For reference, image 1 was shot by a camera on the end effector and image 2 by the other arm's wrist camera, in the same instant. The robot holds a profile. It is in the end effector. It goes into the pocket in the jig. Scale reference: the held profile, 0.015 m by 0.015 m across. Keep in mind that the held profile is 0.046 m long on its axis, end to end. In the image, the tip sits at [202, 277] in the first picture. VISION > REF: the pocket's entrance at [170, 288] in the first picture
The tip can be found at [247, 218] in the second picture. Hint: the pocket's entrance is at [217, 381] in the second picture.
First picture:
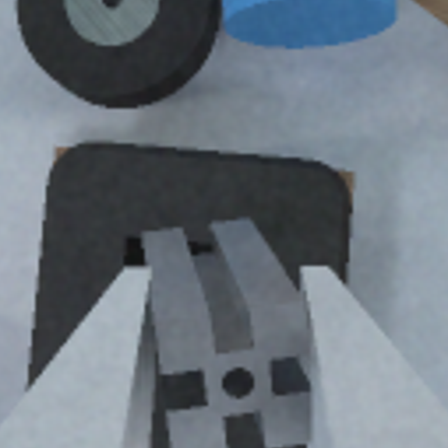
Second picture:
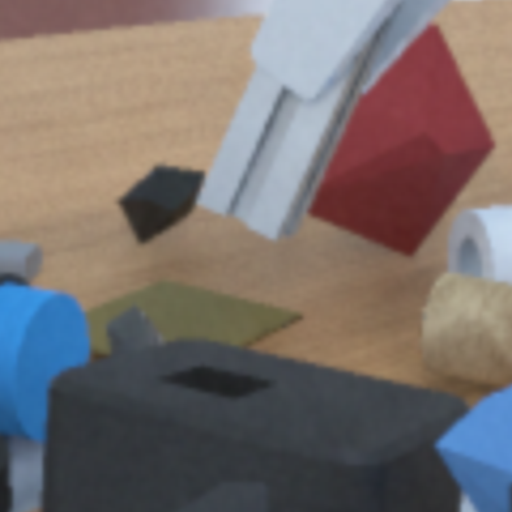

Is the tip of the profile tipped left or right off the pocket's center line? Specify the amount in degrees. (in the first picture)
Left, 5°

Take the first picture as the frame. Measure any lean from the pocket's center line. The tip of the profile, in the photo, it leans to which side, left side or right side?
left

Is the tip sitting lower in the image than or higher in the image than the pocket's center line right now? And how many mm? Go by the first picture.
0 mm

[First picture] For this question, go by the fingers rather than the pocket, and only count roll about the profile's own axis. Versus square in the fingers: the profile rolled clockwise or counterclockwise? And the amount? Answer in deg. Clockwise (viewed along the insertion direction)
Counterclockwise, 6°

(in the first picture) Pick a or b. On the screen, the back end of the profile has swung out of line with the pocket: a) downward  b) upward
a

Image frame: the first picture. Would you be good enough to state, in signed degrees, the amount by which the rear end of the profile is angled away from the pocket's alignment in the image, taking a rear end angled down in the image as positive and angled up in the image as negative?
+17°

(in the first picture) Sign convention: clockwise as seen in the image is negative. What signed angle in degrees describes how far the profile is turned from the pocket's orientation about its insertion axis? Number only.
12

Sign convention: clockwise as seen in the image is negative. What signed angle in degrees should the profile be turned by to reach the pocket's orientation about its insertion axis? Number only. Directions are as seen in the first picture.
-12
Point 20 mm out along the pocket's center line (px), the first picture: [166, 280]
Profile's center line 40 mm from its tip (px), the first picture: [231, 363]
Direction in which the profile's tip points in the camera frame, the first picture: [-0.10, -0.21, 0.97]
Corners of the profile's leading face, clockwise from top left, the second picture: [196, 202], [222, 198], [296, 234], [274, 240]
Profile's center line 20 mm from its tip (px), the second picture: [294, 113]
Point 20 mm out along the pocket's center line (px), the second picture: [229, 267]
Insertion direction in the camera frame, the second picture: [-0.12, 0.98, 0.18]
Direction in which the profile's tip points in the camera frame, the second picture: [-0.42, 0.89, 0.19]
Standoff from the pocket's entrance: 28 mm
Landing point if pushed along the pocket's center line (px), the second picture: [231, 376]
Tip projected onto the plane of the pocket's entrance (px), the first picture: [202, 289]

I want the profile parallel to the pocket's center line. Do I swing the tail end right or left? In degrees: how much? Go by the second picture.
Left, 18°

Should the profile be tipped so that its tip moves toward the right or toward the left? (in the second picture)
Its tip should move toward the right.
